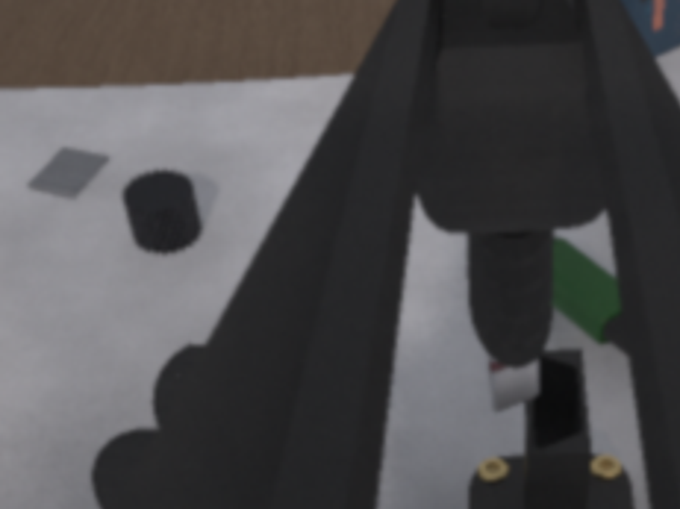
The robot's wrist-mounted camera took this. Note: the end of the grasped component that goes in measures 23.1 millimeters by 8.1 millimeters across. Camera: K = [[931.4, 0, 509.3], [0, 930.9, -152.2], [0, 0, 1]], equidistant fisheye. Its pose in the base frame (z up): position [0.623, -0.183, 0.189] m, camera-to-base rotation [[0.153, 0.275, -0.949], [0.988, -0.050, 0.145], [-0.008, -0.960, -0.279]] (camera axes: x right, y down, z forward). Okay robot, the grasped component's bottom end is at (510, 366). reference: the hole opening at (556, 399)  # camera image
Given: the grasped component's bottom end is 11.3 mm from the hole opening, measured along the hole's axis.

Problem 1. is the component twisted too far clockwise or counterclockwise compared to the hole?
counterclockwise
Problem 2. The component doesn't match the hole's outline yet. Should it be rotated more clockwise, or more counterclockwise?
It should be rotated more clockwise.
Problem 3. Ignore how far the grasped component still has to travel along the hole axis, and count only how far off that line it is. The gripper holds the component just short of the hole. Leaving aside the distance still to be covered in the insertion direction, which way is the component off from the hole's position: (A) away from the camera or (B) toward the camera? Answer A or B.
B
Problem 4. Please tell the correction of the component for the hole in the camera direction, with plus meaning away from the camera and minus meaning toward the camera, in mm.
+2 mm
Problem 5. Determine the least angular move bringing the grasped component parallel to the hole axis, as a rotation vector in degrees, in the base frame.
[0, 2, 0]
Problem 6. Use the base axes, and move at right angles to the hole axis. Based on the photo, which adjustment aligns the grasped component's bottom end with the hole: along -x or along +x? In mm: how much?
0 mm
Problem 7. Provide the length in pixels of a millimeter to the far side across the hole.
4.0
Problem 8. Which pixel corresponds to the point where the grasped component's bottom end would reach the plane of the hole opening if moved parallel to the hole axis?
(511, 406)
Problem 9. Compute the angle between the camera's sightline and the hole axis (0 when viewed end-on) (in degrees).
40°
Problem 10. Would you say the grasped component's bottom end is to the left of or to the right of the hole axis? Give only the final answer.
left
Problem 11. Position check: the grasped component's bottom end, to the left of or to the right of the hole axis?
left
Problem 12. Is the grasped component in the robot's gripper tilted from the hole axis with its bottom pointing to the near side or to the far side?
near side
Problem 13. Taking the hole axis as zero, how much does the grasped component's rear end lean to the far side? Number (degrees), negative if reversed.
2
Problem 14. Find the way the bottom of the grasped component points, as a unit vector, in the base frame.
[0.04, 0.00, -1.00]
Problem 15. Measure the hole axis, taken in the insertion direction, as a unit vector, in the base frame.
[0.00, 0.00, -1.00]
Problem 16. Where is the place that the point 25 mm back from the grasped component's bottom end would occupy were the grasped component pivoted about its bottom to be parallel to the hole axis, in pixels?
(509, 264)
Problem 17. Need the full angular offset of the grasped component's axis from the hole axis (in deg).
2°
